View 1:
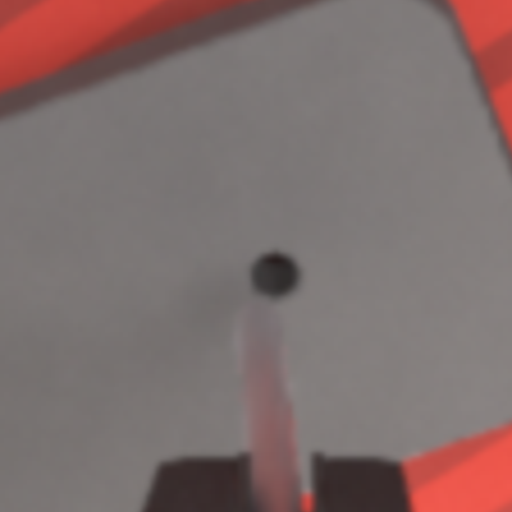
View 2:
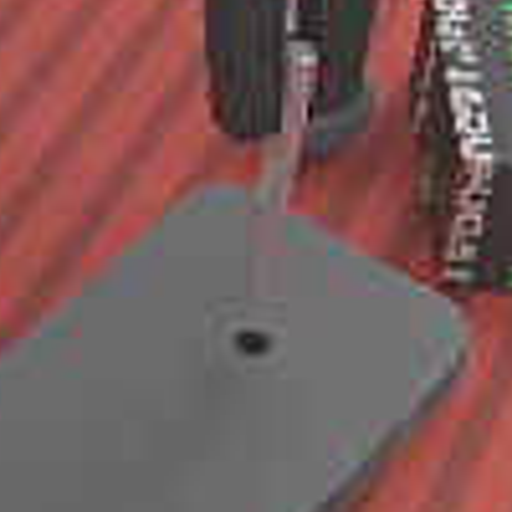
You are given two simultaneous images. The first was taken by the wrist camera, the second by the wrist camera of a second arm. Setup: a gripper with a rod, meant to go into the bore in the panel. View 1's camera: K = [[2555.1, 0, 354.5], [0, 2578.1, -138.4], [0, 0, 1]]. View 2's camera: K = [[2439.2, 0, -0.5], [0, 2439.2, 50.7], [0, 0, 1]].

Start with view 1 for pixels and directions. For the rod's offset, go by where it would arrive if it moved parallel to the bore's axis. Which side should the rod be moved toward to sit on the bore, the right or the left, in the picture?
right
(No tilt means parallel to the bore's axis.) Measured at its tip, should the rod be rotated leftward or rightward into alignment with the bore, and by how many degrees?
Rightward, 5°
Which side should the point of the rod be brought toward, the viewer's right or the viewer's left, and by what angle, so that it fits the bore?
The viewer's right, 5°
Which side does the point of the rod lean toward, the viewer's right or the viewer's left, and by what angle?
The viewer's left, 5°
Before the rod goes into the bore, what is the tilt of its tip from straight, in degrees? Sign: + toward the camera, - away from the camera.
-2°
